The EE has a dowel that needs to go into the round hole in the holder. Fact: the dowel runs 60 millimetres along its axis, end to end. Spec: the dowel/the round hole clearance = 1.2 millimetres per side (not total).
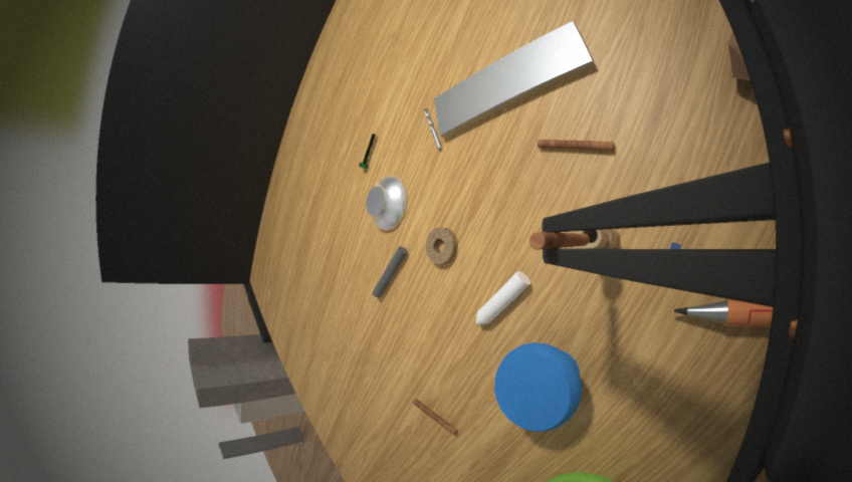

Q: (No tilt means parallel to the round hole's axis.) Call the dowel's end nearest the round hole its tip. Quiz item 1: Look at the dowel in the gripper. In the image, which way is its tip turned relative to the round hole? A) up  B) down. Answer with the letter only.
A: A
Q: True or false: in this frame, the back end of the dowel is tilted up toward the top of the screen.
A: False
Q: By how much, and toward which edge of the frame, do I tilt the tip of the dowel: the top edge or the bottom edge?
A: 3° toward the bottom edge
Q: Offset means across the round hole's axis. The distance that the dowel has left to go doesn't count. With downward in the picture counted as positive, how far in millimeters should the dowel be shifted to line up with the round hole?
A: -3 mm
